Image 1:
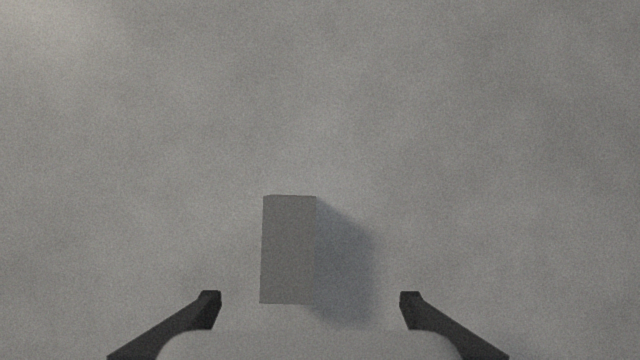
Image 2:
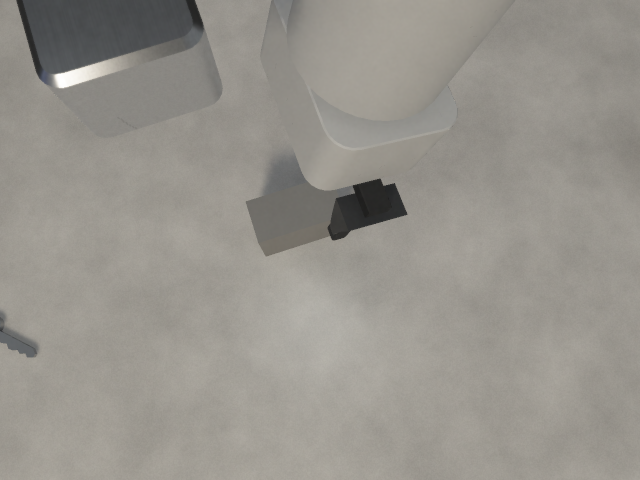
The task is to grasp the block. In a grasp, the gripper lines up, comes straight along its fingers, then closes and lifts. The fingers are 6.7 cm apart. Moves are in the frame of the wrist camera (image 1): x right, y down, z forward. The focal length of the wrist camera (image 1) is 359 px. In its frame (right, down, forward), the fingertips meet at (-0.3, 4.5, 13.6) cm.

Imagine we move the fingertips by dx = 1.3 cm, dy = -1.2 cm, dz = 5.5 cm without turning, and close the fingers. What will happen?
A finger hits the block on the way in.

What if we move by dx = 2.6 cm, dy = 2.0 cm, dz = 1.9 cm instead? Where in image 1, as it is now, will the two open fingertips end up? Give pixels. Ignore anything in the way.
(294, 329) and (449, 329)

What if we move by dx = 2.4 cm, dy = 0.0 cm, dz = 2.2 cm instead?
(290, 280) and (442, 281)

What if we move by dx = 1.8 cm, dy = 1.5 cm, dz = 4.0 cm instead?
(281, 301) and (417, 302)

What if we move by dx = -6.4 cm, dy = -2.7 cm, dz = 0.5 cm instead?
(61, 223) and (233, 225)

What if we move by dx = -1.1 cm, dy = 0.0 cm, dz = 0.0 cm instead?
(192, 298) and (370, 299)

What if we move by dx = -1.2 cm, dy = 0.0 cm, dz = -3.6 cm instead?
(141, 340) and (382, 341)
